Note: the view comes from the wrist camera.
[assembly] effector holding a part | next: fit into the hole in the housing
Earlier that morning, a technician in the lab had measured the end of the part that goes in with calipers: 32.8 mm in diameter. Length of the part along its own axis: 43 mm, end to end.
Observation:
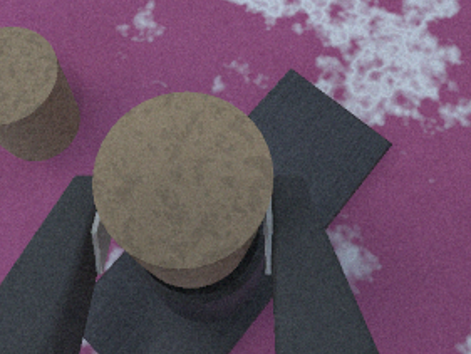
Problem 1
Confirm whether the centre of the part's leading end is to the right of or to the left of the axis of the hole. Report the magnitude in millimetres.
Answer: left, 0.6 mm

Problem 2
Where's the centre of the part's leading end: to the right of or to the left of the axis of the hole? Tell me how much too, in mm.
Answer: left, 0.6 mm

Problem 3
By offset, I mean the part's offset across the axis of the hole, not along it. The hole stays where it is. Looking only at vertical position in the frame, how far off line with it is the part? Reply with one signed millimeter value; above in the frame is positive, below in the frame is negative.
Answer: -1.1 mm
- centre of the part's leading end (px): (192, 224)
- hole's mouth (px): (196, 227)
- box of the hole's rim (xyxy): [134, 166, 259, 294]
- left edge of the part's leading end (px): (132, 224)
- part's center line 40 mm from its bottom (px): (184, 179)
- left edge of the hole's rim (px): (133, 227)
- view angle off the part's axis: 12.7 deg
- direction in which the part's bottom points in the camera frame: [-0.02, 0.46, 0.89]

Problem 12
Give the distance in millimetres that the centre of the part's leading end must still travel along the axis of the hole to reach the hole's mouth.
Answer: Hard to tell when looking along the axis: about 1 to 20 mm. A side view would help.
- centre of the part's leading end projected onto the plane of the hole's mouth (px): (194, 231)
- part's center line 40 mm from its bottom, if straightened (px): (178, 179)
